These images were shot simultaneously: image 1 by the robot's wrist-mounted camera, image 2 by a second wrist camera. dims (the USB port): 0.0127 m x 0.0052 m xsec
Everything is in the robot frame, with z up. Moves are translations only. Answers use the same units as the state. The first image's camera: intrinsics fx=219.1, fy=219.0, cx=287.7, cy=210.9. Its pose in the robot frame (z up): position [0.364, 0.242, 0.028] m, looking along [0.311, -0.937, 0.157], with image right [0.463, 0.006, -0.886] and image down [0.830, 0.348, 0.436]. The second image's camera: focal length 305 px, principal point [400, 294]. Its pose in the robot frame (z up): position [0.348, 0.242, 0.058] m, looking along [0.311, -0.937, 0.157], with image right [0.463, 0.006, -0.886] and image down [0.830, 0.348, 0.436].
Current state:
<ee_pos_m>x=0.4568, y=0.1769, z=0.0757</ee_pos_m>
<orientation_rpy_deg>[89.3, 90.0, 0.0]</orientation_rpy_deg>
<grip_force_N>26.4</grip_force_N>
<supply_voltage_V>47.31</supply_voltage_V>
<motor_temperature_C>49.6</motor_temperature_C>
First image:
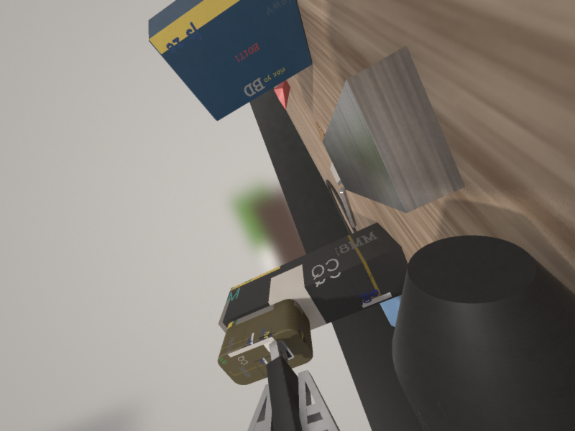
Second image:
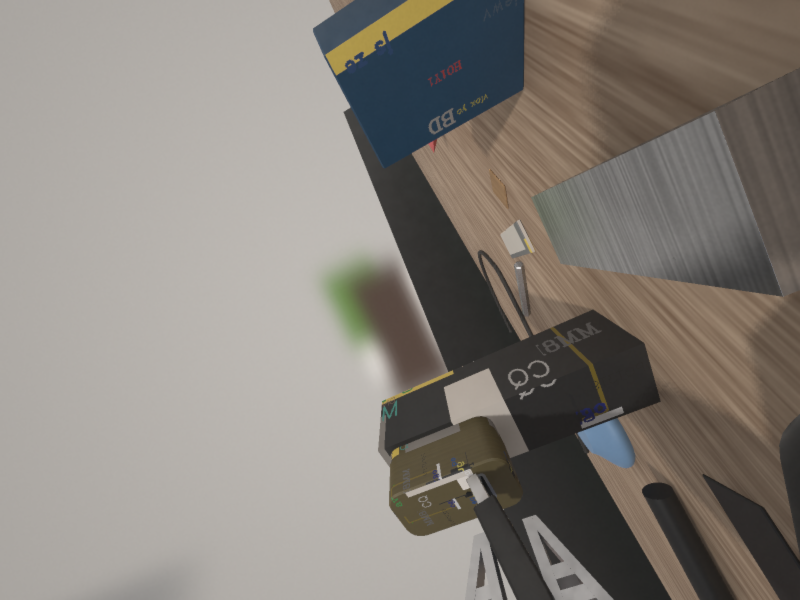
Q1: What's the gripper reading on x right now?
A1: 0.4568
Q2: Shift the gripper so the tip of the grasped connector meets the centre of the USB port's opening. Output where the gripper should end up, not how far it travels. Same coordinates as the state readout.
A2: x=0.4598, y=0.1763, z=0.0747
